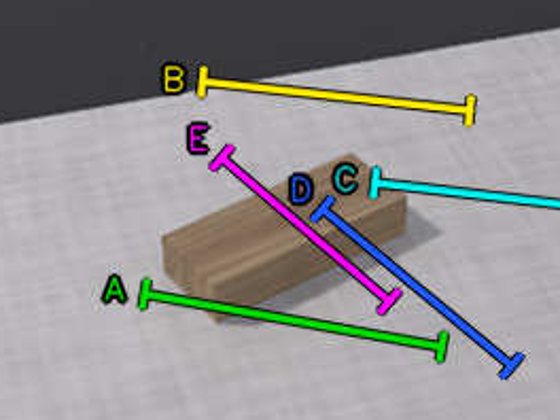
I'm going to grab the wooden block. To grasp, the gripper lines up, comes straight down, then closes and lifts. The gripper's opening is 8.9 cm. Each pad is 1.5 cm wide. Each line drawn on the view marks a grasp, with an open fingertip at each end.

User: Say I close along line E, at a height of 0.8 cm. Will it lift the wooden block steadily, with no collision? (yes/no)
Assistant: yes
